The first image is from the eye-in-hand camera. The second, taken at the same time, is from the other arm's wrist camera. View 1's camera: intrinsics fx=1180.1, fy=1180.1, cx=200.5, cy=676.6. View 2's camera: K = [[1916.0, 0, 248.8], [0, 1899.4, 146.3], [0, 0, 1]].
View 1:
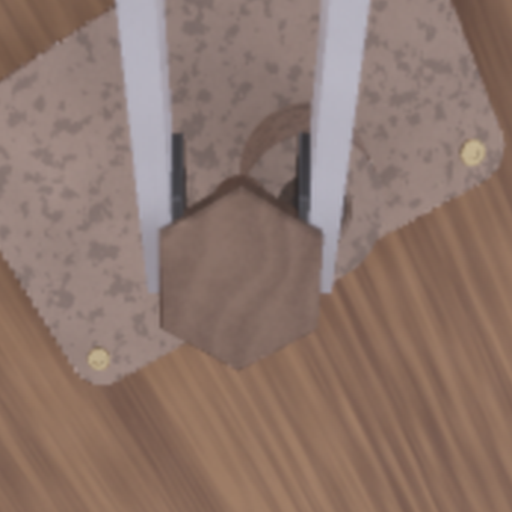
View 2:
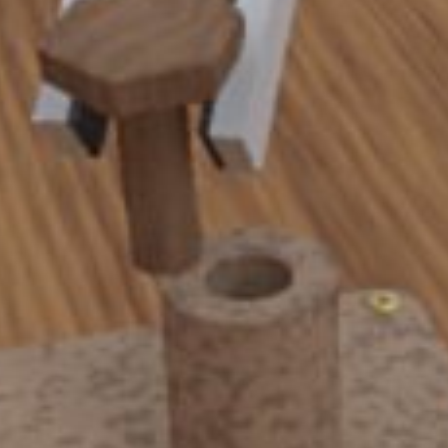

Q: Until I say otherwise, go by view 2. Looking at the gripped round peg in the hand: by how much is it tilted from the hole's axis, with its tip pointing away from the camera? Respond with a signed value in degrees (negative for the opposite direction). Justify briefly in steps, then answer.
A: Tip at (166, 255)
30 mm back along its center line: (143, 47)
If it were straight, that would be at (151, 36)
The difference has a component of 9.0 px closer to the camera
At about 3.62 px/mm, that's 9.0 / 3.62 = 2.5 mm
Its rear end leans asin(2.5 / 30) = 5° that way, so its tip points farther from the camera
Answer: +5

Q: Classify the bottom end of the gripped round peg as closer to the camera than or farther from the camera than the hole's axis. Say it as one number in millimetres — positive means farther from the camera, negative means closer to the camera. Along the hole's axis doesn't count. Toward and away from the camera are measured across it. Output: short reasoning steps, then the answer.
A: View 2: tip at (166, 255), hole at (248, 273)
View 1: tip at (240, 204), hole at (311, 211)
Let g be the gap along the axis, d the offset away from view 2's camera, and s the offset to the right in view 2
s ≈ -9.8 mm
In view 2 it looks 2.7 mm out along the axis: 0.85 g + 0.53 d + 0.01 s = 2.7
In view 1 it looks -3.7 mm out along the axis: 0.22 g - 0.97 d - 0.05 s = -3.7
Solving: g = 0.5 mm, d = 4.4 mm
Answer: +4.4

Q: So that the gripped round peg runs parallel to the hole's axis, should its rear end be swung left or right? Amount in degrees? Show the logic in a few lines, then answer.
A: Tip at (166, 255)
30 mm back along its center line: (143, 47)
If it were straight, that would be at (151, 36)
The difference has a component of 7.6 px left
At about 8.67 px/mm, that's 7.6 / 8.67 = 0.9 mm
Its rear end leans asin(0.9 / 30) = 2° that way, so its tip points right
Answer: 2° right
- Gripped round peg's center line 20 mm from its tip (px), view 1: (240, 250)
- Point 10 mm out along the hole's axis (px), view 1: (314, 227)
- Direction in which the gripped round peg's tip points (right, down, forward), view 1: [0.03, -0.63, 0.78]
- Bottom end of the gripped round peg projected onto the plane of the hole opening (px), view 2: (167, 259)
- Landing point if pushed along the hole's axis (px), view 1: (240, 203)

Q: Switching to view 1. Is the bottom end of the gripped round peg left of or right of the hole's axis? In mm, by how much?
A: 10.7 mm left

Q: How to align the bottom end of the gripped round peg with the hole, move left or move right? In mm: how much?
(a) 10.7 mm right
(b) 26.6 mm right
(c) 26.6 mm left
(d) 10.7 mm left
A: a

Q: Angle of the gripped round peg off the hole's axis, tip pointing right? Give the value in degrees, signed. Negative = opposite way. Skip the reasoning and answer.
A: 0
